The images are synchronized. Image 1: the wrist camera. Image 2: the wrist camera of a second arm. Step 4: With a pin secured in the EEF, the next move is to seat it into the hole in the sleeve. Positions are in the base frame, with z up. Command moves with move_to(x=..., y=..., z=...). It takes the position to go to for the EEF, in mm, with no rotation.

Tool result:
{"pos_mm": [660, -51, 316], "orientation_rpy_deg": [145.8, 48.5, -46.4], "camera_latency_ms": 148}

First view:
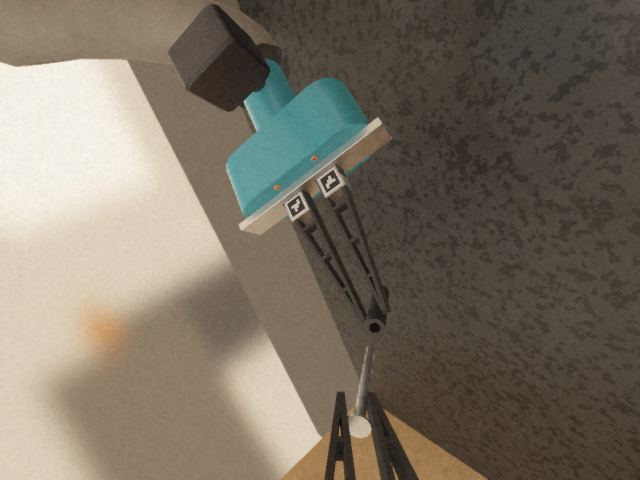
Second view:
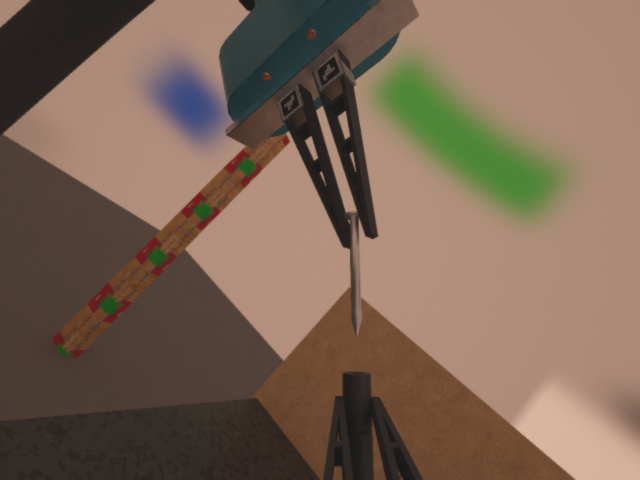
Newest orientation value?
[145.8, 48.5, -46.4]
